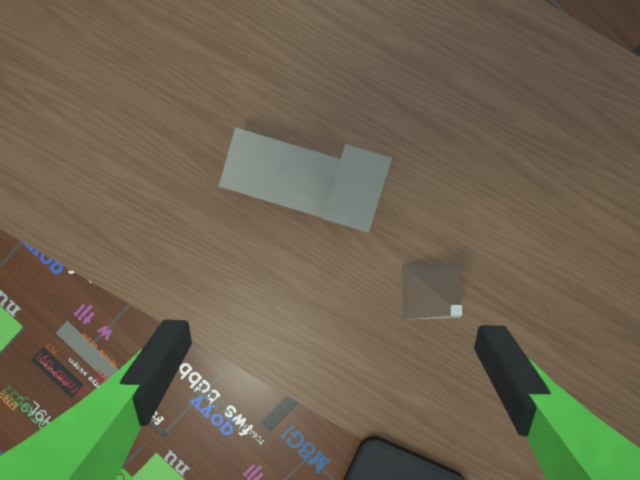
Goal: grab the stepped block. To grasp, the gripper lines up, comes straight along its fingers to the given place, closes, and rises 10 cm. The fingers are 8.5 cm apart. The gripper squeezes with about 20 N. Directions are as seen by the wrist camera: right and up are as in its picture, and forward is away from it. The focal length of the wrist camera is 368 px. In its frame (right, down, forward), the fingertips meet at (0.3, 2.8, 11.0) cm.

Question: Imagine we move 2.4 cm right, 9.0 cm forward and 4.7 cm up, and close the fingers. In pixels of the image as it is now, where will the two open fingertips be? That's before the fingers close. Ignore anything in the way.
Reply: (292, 205) and (449, 206)

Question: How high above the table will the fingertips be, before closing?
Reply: 3.4 cm

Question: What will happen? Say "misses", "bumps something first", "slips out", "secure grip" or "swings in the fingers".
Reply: secure grip

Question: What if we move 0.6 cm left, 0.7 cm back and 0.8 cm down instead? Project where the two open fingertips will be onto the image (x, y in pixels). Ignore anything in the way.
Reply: (162, 364) and (464, 371)
